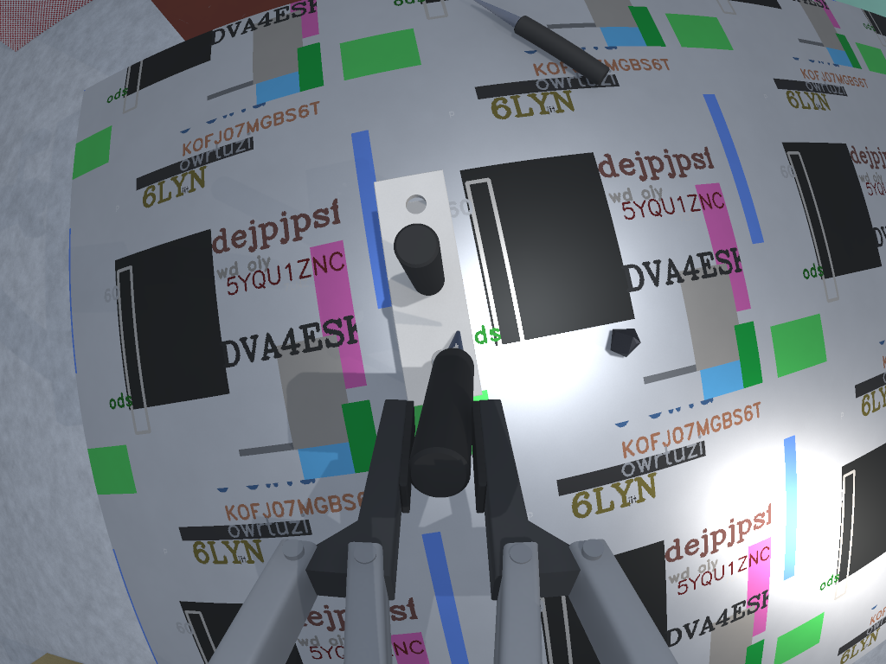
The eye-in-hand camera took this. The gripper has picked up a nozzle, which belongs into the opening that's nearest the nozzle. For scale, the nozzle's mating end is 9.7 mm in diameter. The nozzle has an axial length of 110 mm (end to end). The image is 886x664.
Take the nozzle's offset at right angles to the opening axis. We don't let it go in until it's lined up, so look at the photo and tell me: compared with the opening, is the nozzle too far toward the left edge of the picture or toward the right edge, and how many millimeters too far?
Toward the right edge, 7.6 mm
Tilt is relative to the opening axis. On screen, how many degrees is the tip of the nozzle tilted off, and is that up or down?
22°, up
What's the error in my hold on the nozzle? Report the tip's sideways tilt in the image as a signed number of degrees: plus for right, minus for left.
3°
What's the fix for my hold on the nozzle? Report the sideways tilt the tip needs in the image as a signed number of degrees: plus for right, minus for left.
-3°
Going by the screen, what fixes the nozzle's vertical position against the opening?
Bring it lower
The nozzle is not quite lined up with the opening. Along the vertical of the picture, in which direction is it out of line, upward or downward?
Upward
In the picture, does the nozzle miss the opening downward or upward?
It misses upward in the picture.
